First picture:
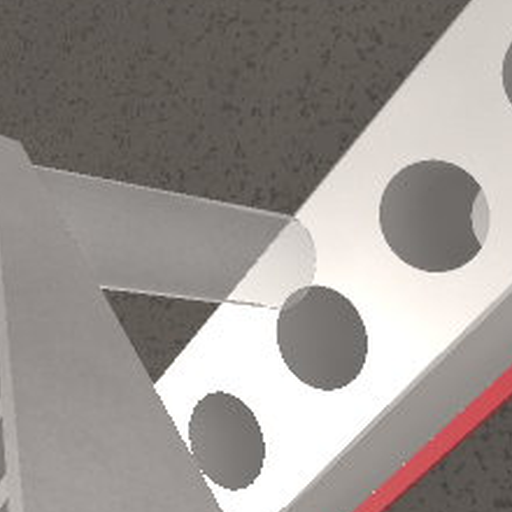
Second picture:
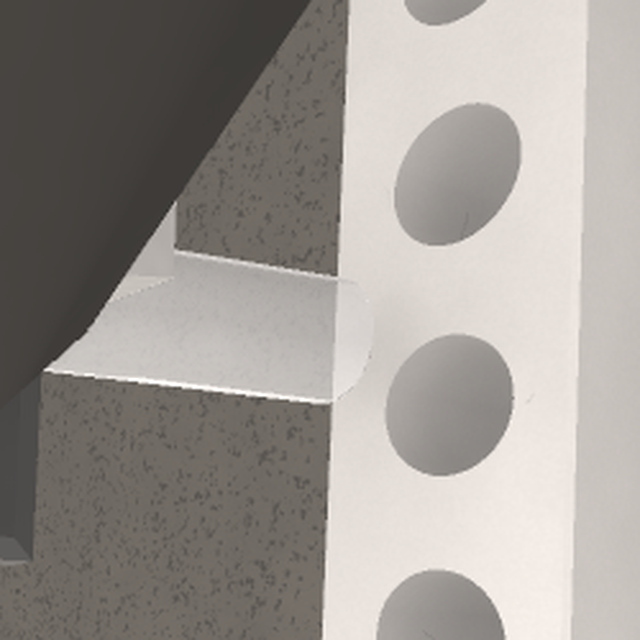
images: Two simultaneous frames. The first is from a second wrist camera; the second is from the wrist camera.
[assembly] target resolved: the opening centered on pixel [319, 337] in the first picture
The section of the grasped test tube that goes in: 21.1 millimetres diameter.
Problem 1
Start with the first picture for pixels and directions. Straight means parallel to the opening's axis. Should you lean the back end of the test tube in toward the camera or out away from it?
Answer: toward
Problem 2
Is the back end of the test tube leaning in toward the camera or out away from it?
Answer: away
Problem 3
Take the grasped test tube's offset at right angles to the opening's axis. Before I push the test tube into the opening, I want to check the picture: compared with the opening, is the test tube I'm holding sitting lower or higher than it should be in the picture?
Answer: higher
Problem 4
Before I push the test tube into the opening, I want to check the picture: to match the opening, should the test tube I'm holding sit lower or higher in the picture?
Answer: lower
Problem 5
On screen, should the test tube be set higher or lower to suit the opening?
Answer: lower
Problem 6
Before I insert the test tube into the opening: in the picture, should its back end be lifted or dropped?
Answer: Dropped
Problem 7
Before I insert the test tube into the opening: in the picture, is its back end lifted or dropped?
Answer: Lifted
